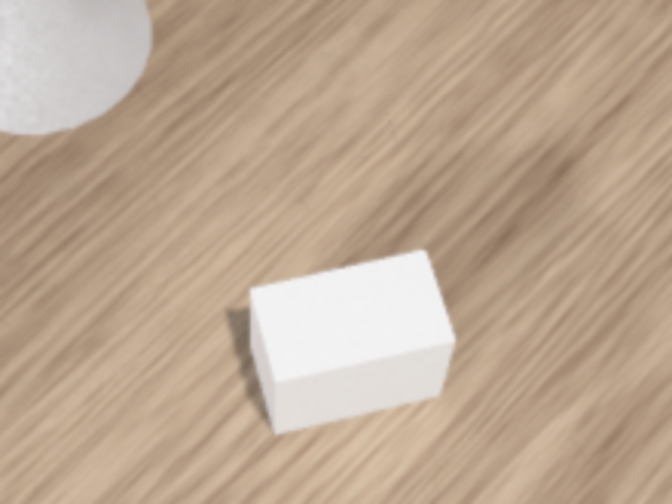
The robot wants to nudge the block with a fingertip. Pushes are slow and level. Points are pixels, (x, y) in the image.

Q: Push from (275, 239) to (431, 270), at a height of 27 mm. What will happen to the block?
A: It slides, and turns clockwise by about 20° (seen from above).

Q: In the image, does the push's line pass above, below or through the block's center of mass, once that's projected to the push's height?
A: Above it

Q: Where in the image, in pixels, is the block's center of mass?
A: (348, 344)

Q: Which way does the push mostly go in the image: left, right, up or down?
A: right
